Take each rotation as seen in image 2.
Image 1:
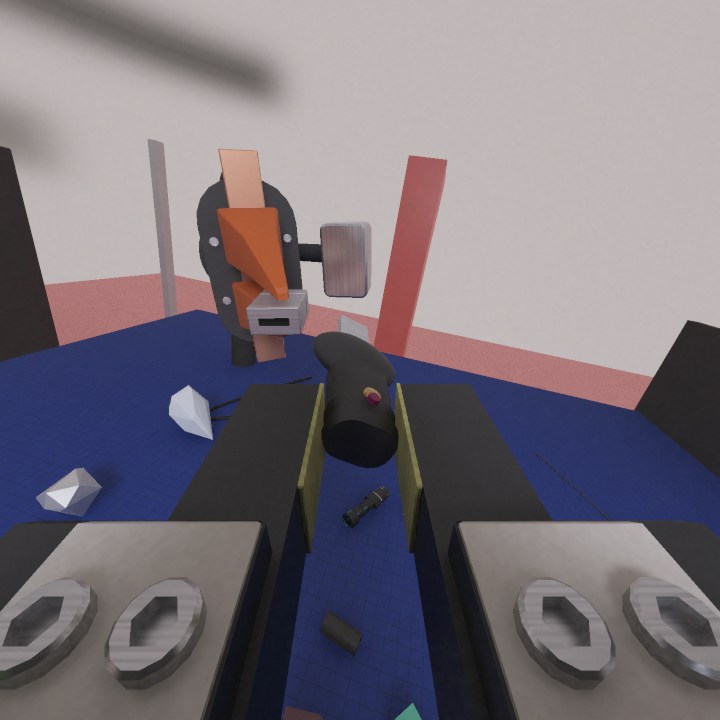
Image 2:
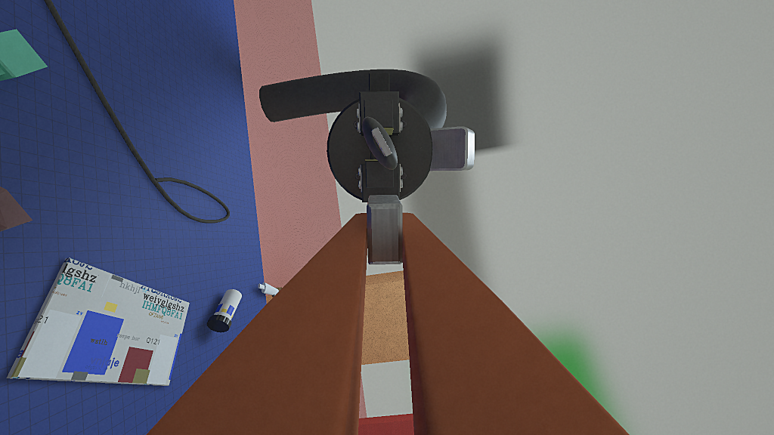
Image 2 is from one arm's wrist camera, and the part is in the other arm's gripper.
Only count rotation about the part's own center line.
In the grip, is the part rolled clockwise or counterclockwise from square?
counterclockwise
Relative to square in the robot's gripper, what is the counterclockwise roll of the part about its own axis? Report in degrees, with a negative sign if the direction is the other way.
+29
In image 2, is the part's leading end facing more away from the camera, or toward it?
toward
